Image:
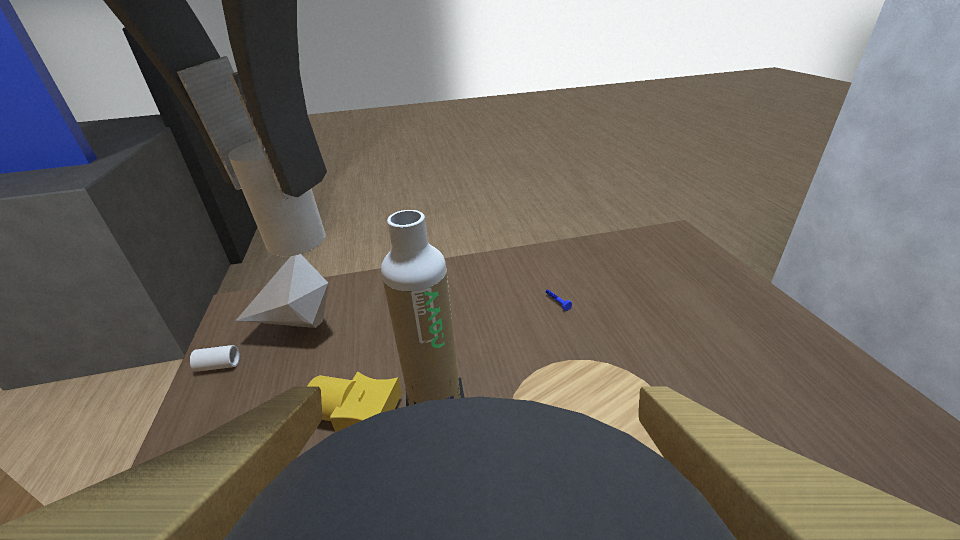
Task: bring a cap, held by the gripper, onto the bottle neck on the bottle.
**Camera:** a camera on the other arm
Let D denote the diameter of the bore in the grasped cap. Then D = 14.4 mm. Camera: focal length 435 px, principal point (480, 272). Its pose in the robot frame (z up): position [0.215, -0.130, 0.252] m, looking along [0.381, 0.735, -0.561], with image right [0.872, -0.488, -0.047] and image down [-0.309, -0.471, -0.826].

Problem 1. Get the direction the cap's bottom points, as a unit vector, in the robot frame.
[0.03, 0.03, -1.00]
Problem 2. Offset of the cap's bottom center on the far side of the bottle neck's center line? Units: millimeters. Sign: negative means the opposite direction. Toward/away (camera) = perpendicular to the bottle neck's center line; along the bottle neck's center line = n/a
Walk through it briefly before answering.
Bottom at (296, 241), bottle neck at (405, 217)
Gap along the axis ≈ 2.8 mm
Pushed straight on, it lands at (299, 248)
Its miss has a component of 9.7 px toward the camera
Scale that way ≈ 1.38 px/mm
Offset = 9.7 / 1.38 = 7.0 mm
Answer: -7.0
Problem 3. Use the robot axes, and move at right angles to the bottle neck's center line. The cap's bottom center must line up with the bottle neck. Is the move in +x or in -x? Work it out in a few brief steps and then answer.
Move right ≈ 35.4 mm, along [0.99, -0.17, 0.00]
Move away from the camera ≈ 7.1 mm, along [0.17, 0.99, 0.00]
x: 35.4 × 0.99 + 7.1 × 0.17 = 36.3 mm
Answer: +x
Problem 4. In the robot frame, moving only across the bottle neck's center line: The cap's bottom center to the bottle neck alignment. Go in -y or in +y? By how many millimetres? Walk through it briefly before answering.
Move right ≈ 35.4 mm, along [0.99, -0.17, 0.00]
Move away from the camera ≈ 7.1 mm, along [0.17, 0.99, 0.00]
y: 35.4 × -0.17 + 7.1 × 0.99 = 1.0 mm
Answer: +y, 1.0 mm
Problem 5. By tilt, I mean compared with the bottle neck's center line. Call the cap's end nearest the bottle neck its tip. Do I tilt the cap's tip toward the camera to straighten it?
Yes.
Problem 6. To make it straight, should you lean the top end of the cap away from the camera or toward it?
away
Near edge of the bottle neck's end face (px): (409, 225)
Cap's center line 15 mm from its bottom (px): (280, 197)
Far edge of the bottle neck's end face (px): (402, 210)
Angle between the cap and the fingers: 4°
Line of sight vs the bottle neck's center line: 64°
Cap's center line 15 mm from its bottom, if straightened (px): (282, 196)
